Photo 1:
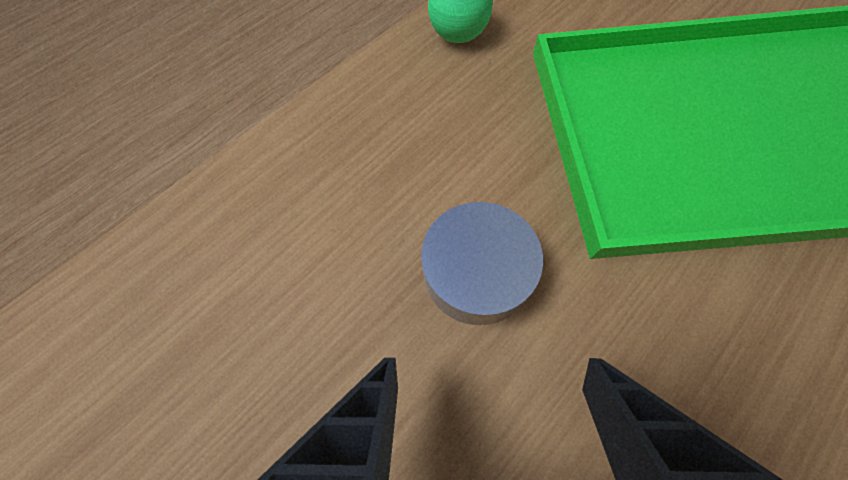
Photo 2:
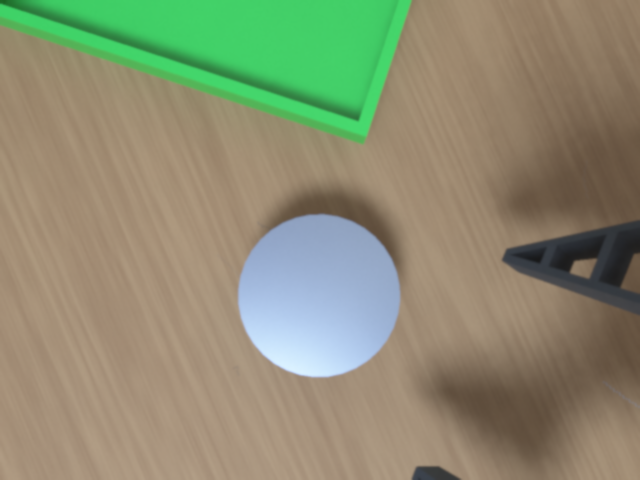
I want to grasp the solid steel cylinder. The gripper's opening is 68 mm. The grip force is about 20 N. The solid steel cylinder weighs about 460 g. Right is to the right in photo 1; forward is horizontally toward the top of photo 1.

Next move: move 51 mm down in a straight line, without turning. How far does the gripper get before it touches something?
About 34 mm
